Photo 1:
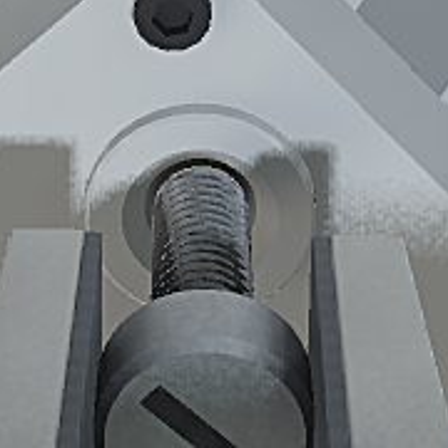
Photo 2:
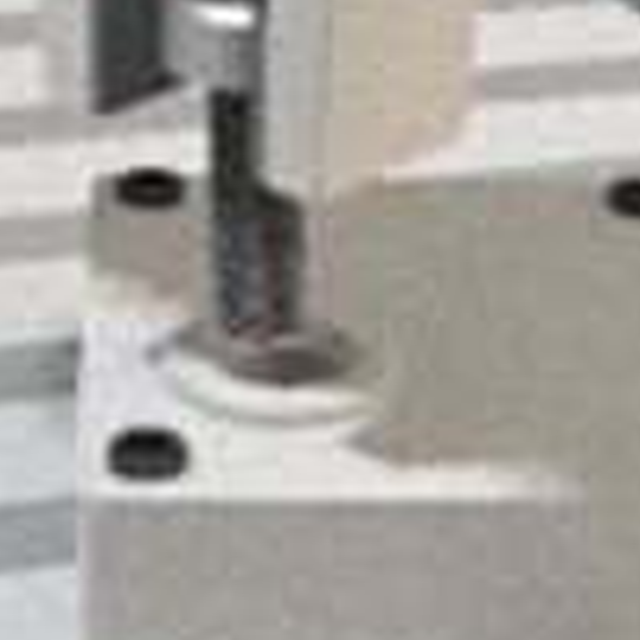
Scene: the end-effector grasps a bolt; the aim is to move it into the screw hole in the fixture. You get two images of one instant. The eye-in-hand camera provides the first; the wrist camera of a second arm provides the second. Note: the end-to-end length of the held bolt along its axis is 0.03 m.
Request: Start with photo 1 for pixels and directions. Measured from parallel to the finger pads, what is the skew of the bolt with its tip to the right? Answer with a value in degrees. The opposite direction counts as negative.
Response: -1

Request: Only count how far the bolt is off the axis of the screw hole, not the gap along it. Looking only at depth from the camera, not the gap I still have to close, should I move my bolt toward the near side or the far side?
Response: Toward the far side.

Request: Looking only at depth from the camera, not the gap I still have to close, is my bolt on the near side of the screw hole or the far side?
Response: It's on the near side.

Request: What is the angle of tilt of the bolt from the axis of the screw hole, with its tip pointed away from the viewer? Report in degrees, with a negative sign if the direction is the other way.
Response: 0

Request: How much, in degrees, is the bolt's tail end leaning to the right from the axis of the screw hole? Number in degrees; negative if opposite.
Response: 1
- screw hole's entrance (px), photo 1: (200, 219)
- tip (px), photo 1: (200, 206)
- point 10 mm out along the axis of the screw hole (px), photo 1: (198, 286)
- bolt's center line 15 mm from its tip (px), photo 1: (202, 313)
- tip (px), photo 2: (256, 329)
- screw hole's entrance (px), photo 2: (281, 351)
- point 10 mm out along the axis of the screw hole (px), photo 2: (283, 241)
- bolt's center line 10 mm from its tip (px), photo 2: (256, 216)
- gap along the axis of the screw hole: 3.1 mm
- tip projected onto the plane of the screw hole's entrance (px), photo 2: (256, 363)
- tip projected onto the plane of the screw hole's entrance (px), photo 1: (201, 187)

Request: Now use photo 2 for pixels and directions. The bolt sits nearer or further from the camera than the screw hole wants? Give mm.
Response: Nearer, 2.3 mm.

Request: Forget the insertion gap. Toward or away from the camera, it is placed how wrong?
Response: Too much toward the camera
